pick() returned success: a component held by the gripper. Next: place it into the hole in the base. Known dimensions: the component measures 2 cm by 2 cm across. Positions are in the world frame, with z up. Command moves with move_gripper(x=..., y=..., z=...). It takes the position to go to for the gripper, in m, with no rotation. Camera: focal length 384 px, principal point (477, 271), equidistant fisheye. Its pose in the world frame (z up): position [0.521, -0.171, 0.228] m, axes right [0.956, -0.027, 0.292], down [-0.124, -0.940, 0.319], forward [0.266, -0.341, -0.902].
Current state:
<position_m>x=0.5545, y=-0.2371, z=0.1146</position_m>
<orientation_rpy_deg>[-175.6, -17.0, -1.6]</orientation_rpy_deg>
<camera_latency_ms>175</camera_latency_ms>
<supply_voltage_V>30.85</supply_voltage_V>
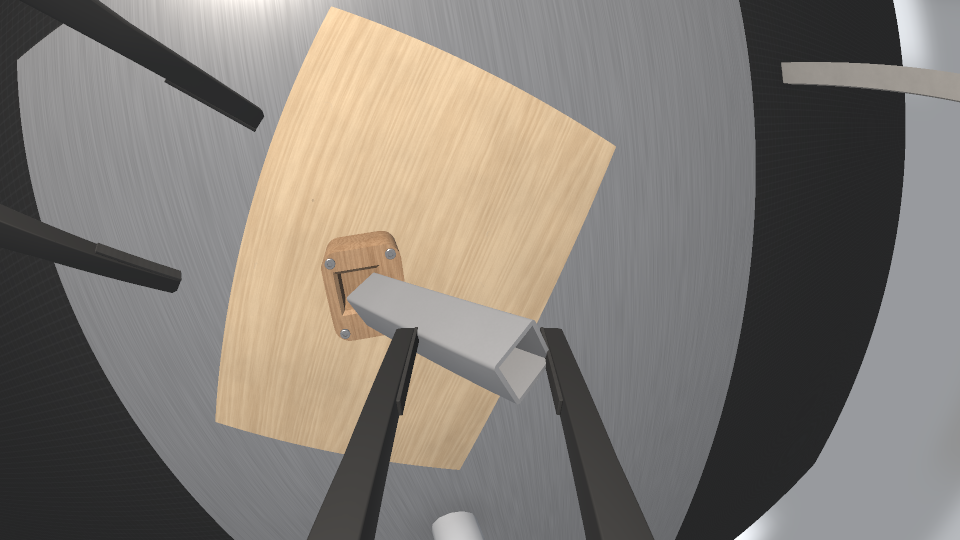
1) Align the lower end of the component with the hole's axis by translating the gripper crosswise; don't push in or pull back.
move_gripper(x=0.5490, y=-0.2383, z=0.1146)
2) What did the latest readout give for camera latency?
175 ms
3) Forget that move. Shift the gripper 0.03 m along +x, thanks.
move_gripper(x=0.5845, y=-0.2371, z=0.1146)
